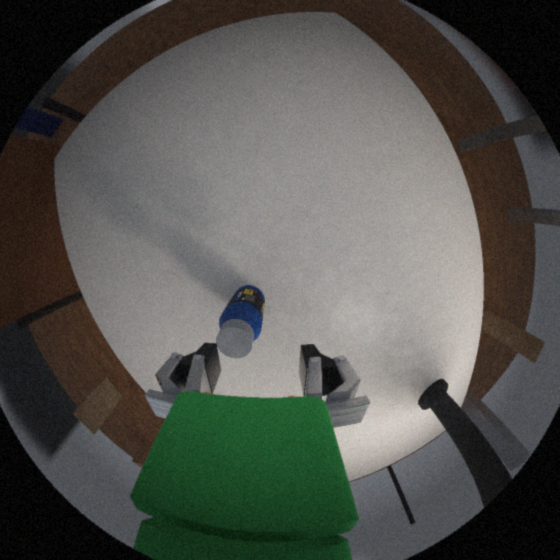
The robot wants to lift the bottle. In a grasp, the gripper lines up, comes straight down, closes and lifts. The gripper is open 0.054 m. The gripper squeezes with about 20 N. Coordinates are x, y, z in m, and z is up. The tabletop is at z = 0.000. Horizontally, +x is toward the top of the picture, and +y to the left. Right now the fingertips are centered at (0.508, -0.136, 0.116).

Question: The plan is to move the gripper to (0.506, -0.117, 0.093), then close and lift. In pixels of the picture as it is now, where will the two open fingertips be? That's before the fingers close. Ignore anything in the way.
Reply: (203, 341) and (270, 343)

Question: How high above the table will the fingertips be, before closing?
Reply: 0.093 m

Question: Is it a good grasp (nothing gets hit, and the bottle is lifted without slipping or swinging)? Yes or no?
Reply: Yes
